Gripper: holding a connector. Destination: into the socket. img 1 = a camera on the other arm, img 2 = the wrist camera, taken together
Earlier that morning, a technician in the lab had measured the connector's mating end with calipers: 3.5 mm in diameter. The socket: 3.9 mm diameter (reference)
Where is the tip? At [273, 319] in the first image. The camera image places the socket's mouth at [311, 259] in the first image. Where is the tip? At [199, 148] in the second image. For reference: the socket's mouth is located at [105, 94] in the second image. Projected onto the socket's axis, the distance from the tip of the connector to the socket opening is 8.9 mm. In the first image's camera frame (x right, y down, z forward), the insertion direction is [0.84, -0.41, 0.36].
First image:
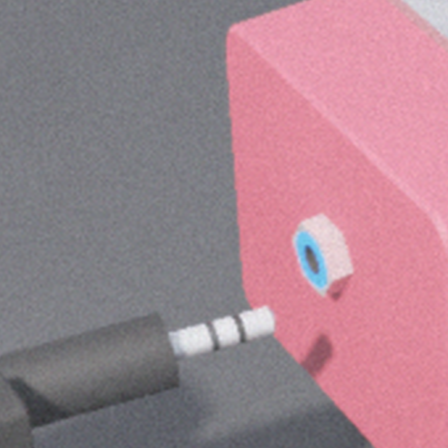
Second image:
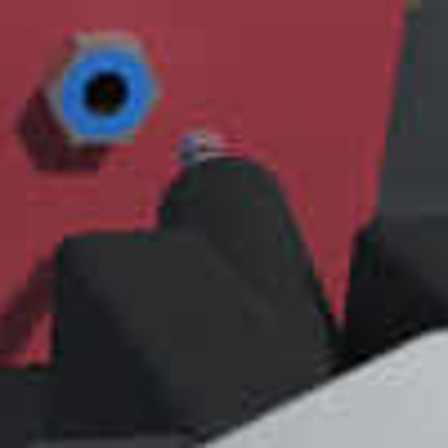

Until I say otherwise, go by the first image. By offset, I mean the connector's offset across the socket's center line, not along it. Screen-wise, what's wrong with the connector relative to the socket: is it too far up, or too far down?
It's too far down on the screen.
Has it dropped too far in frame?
Yes
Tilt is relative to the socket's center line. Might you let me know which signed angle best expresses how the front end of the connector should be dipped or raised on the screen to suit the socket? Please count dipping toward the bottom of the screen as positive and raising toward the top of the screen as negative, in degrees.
-6°
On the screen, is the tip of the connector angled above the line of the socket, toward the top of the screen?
No
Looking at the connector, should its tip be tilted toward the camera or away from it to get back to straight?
away
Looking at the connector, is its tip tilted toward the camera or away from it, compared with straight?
toward
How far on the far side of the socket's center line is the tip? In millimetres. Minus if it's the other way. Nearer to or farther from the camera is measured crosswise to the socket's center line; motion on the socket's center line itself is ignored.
-2.9
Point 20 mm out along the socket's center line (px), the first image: [172, 314]
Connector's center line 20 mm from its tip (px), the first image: [119, 362]
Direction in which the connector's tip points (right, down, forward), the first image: [0.92, -0.31, 0.25]
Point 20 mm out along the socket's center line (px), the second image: [171, 178]
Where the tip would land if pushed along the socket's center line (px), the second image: [168, 112]
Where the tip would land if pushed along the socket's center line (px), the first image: [335, 294]
